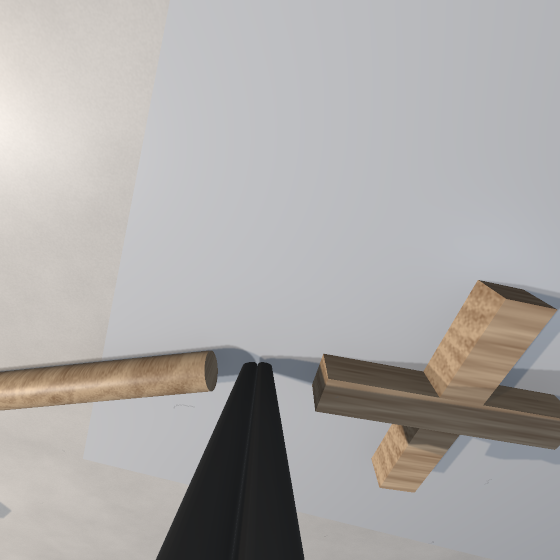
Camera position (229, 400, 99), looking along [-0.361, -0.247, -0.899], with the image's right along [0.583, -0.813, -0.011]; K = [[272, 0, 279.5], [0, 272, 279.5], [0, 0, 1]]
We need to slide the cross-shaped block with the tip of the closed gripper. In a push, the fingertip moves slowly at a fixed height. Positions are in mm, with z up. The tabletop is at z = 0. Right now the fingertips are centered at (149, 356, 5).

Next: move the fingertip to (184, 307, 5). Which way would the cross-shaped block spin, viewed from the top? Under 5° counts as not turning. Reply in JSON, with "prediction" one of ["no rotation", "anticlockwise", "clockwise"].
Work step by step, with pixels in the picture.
The push goes from (257, 367) to (392, 369).
In the picture, it goes mostly right.
The center of mass is at (441, 402). Projected to the push's height, it's at (438, 397).
The push's line passes above the center of mass.
Pushing right, above the center of mass, turns it clockwise.
Answer: {"prediction": "clockwise"}

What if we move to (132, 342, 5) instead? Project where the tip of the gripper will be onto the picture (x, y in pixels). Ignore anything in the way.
(263, 402)

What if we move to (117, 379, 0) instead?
(185, 379)
